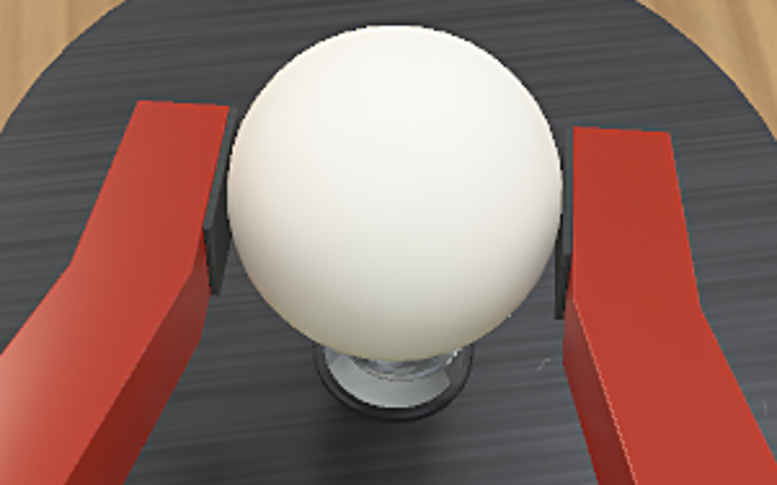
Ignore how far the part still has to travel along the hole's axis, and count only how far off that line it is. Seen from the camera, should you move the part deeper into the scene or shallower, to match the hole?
Deeper

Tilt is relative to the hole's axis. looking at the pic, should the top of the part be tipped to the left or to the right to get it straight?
right

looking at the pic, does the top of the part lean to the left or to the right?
left

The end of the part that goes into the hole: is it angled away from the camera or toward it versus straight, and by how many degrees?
Away from the camera, 8°

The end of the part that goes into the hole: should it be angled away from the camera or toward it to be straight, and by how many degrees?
Toward the camera, 8°

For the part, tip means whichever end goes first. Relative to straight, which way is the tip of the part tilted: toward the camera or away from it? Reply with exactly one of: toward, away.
away
